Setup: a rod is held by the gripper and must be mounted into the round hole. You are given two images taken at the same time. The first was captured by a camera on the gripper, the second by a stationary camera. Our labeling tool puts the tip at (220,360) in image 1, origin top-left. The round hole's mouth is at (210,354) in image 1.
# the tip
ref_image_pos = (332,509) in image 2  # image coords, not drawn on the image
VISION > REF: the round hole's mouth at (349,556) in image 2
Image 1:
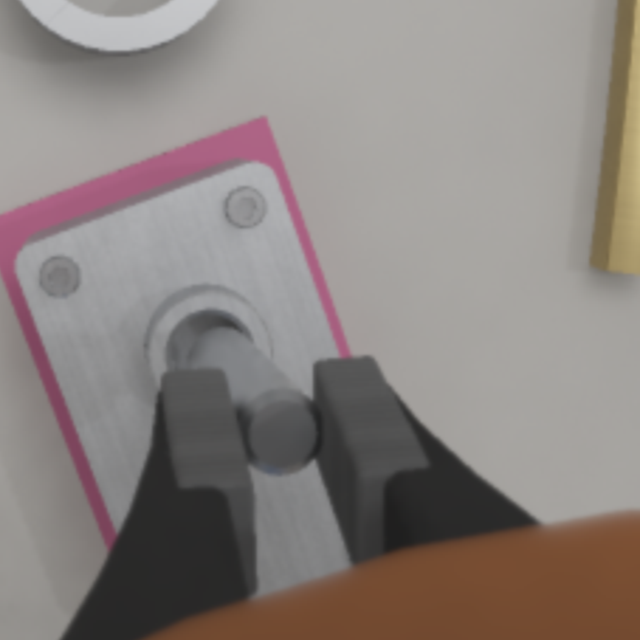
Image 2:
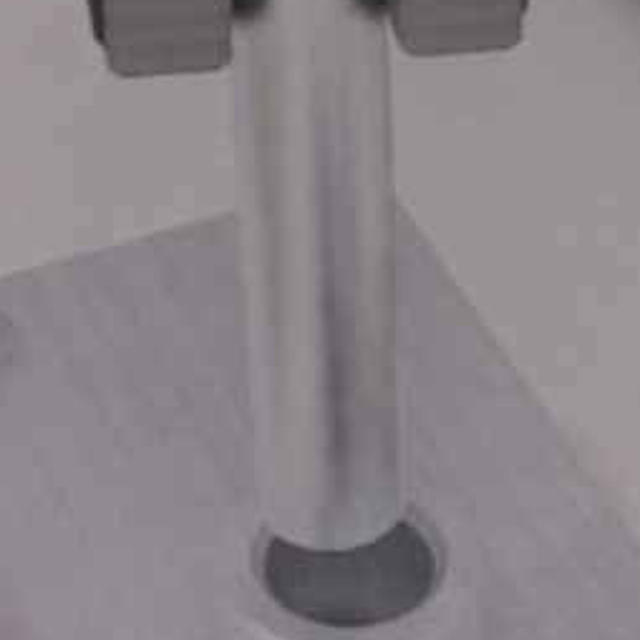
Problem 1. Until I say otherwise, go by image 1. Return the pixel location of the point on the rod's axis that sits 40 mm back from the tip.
(271,420)
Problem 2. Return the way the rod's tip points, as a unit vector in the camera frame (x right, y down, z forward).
[-0.05, -0.12, 0.99]
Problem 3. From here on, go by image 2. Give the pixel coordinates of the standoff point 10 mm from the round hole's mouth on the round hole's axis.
(351,438)
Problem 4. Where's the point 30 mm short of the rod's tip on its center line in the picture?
(312,132)
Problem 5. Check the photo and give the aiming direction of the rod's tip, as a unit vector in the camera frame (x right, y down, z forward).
[0.06, 0.77, 0.64]
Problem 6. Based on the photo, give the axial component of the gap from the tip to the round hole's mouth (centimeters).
0.39 cm
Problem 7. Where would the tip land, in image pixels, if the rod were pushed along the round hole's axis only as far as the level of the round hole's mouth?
(332,554)
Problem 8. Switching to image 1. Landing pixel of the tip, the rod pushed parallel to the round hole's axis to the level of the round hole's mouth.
(218,355)
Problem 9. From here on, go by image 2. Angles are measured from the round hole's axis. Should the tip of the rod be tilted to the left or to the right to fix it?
The tip should be tilted to the left.
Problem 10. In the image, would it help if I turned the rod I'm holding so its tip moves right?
No
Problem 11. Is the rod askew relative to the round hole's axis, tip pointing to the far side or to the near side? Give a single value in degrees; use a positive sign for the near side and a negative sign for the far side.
0
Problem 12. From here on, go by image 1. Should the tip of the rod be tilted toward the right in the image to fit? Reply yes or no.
yes
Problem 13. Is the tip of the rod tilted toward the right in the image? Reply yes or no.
no
